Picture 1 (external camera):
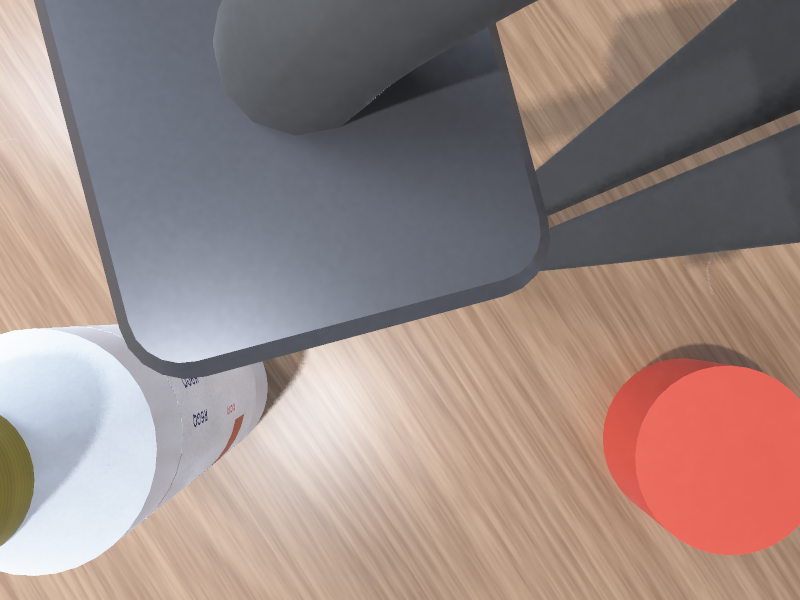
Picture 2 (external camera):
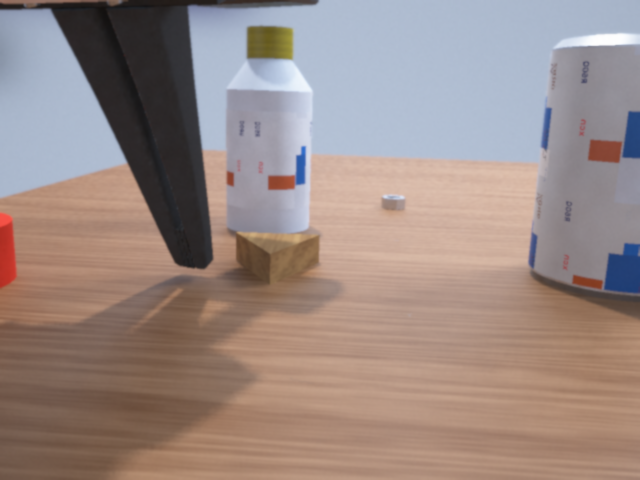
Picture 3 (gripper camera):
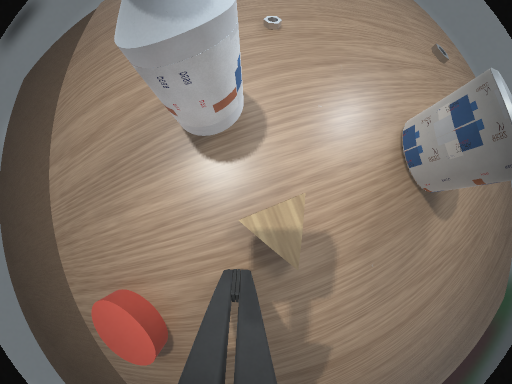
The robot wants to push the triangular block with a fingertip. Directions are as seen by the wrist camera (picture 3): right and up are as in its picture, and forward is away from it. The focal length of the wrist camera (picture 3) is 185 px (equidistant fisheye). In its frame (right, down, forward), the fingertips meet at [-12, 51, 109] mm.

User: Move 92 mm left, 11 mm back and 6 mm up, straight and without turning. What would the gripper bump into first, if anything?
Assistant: Nothing

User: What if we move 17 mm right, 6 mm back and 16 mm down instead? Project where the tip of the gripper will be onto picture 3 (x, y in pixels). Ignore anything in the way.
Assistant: [264, 299]

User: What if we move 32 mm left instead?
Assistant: [190, 269]

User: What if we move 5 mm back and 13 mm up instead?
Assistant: [236, 257]

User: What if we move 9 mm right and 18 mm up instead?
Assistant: [252, 245]

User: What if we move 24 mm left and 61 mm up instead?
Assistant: [196, 175]
